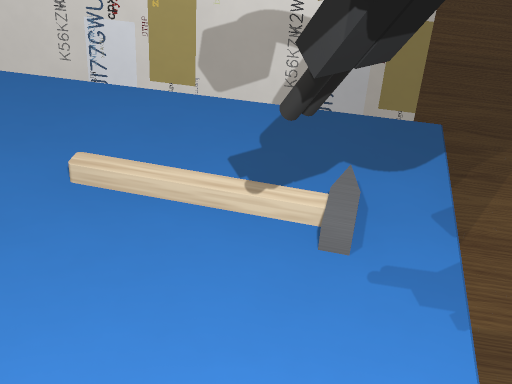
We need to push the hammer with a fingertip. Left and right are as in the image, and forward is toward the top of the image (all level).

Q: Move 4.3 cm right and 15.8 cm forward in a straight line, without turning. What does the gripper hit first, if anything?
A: Nothing
